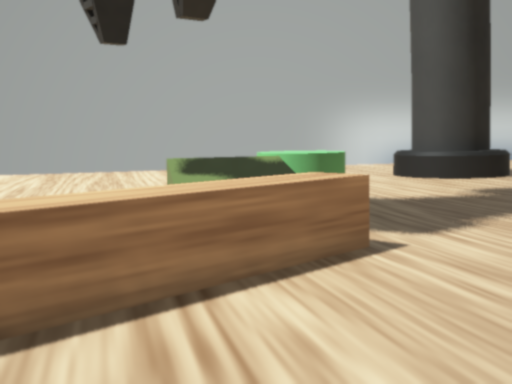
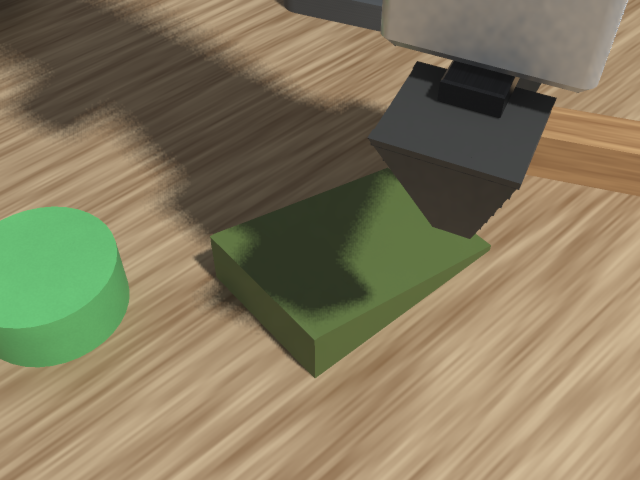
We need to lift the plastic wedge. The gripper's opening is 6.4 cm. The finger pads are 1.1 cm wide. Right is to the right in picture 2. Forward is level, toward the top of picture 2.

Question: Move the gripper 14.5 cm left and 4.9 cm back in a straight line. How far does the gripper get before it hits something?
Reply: All the way
